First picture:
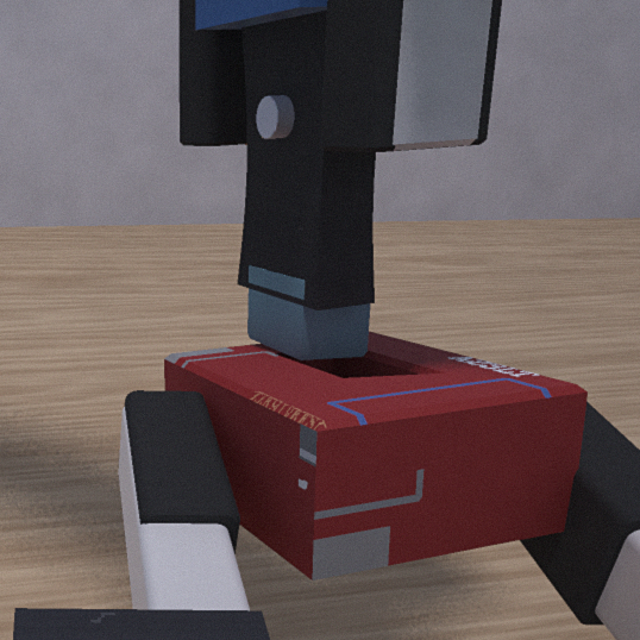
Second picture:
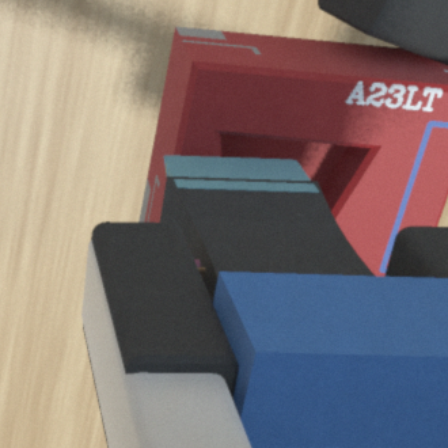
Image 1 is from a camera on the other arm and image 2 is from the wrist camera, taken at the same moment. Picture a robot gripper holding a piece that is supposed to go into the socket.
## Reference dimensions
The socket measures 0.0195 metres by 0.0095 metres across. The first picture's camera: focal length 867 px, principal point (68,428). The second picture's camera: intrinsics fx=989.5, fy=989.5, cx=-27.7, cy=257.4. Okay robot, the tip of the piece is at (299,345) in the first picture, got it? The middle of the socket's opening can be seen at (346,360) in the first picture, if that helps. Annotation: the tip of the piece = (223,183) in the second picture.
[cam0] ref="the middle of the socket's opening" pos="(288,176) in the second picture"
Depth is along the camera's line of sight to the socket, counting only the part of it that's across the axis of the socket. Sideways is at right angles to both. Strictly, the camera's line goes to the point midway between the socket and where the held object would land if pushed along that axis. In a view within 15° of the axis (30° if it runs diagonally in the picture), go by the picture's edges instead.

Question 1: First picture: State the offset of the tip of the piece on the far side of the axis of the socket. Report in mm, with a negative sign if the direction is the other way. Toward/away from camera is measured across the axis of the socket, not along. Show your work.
The first picture: tip at (299,345), socket at (346,360)
The second picture: tip at (223,183), socket at (288,176)
Let g be the gap along the axis, d the offset away from the first picture's camera, and s the offset to the right in the first picture
s ≈ -5.7 mm
In the first picture it looks 1.8 mm out along the axis: 0.98 g + 0.21 d + 0.01 s = 1.8
In the second picture it looks -3.3 mm out along the axis: 0.48 g - 0.84 d - 0.27 s = -3.3
Solving: g = 0.6 mm, d = 6.1 mm
Answer: +6.1
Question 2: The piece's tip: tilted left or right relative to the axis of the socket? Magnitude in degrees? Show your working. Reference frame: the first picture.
Tip at (299,345)
30 mm back along its center line: (310,96)
If it were straight, that would be at (305,97)
The difference has a component of 5.1 px right
At about 8.81 px/mm, that's 5.1 / 8.81 = 0.6 mm
Its rear end leans asin(0.6 / 30) = 1° that way, so its tip points left
Answer: left, 1°
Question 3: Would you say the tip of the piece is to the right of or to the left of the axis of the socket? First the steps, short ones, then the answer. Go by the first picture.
Tip at (299,345), socket at (346,360)
Gap along the axis ≈ 0.6 mm
Pushed straight in, it lands at (299,349)
Its miss has a component of 47.5 px left
Scale that way ≈ 8.34 px/mm
Offset = 47.5 / 8.34 = 5.7 mm
Answer: left
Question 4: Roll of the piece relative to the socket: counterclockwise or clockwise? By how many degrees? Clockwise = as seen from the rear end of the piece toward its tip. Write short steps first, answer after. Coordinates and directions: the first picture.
Across its tip, its midline runs from (274,348) to (323,341)
Matched to the socket, that would run from (273,348) to (324,341)
So it's rolled about 2° counterclockwise
Answer: counterclockwise, 2°
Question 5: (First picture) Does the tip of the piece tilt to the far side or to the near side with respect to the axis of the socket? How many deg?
far side, 3°
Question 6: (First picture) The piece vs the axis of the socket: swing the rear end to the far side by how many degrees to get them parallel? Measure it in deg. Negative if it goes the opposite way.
+3
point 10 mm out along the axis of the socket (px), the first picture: (349,276)
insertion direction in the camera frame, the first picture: [0.05, 0.96, 0.28]
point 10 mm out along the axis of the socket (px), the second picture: (307,210)
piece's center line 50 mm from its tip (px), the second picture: (361,435)
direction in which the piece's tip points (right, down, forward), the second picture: [-0.02, -0.50, 0.86]
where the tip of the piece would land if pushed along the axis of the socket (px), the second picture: (222,181)
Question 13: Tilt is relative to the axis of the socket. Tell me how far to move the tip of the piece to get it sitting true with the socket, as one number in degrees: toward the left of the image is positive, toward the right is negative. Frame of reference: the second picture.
-2°
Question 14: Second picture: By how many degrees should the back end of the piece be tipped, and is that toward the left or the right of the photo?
2°, toward the left.
